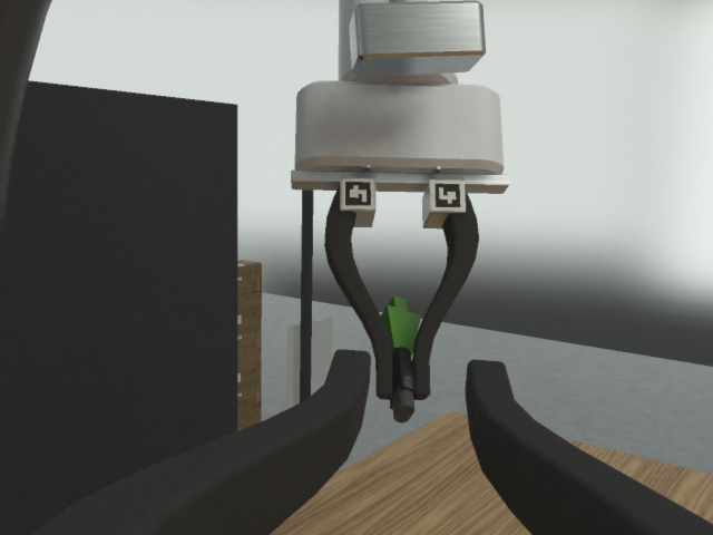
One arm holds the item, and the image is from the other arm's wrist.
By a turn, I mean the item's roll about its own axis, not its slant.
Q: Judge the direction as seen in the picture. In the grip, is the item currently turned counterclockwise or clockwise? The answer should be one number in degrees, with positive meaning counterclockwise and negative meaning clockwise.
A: -21
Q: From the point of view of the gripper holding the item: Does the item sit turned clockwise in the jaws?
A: no
